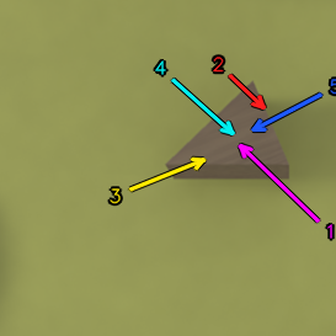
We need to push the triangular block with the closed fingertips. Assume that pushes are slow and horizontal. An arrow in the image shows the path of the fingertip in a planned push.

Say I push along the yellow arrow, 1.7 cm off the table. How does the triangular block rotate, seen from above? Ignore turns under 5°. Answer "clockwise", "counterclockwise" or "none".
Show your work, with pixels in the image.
The push goes from (131, 189) to (203, 160).
In the image, it goes mostly right.
The center of mass is at (237, 144).
The push's line passes through the center of mass.
Pushing right, through the center of mass, slides it with almost no turn.
Answer: none
